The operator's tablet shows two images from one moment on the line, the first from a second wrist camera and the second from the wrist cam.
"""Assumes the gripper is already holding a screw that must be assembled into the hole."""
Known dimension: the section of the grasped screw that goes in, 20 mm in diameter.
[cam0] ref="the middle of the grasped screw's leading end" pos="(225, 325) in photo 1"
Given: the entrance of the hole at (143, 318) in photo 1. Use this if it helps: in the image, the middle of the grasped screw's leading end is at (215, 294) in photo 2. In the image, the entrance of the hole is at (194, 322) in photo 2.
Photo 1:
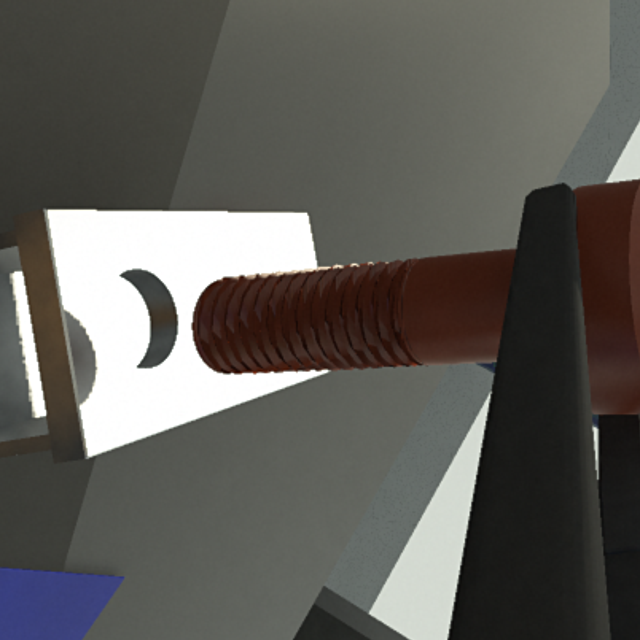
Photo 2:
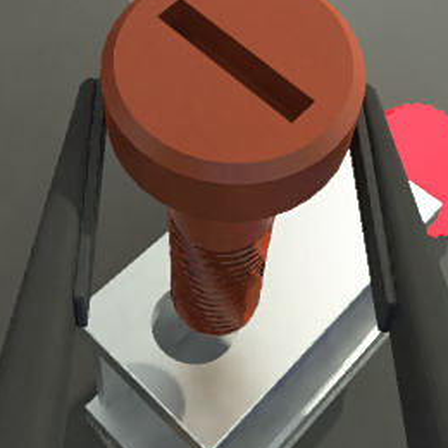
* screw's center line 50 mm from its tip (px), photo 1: (450, 309)
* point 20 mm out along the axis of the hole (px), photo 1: (228, 301)
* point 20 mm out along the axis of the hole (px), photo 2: (196, 279)
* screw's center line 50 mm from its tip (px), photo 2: (223, 189)
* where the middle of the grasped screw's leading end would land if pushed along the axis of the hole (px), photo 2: (212, 331)
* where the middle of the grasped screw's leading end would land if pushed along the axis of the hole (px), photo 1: (151, 339)

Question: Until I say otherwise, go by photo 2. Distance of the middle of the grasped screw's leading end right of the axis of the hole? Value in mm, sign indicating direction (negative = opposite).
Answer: +4.3

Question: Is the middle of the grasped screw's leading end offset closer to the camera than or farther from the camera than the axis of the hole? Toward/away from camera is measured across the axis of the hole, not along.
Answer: closer

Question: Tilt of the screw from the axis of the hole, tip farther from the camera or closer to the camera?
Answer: farther

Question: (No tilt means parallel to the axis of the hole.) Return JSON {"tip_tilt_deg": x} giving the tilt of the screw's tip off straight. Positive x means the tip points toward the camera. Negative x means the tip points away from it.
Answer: {"tip_tilt_deg": -8}

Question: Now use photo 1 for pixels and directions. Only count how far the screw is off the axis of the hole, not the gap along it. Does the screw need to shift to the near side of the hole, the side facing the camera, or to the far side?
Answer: near

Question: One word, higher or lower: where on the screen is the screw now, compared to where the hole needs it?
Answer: lower

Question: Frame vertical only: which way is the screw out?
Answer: Toward the bottom
